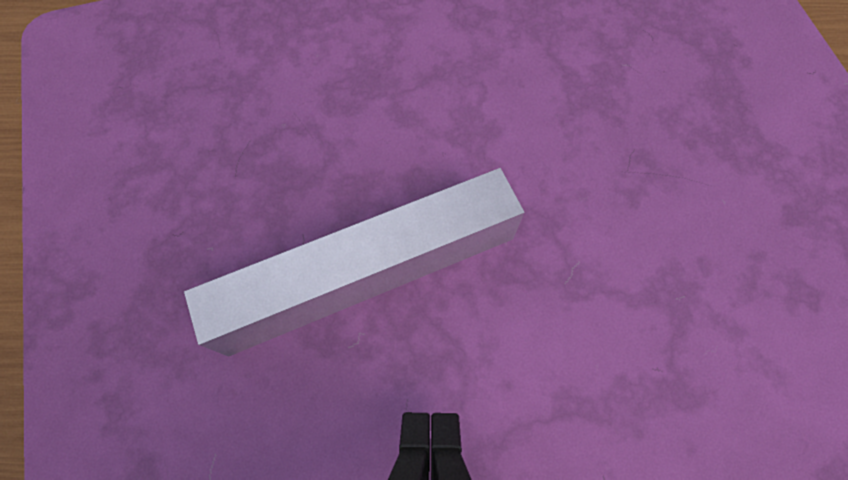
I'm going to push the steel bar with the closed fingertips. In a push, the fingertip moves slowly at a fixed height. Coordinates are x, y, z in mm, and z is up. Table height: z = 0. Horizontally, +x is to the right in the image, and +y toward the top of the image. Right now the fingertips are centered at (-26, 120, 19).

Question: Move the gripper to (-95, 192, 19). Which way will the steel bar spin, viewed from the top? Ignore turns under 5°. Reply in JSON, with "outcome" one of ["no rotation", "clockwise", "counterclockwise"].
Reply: {"outcome": "clockwise"}

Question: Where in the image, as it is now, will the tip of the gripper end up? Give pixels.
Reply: (253, 235)

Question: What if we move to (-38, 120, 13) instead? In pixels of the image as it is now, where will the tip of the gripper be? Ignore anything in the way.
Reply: (396, 432)

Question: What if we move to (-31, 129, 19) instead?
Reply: (414, 404)
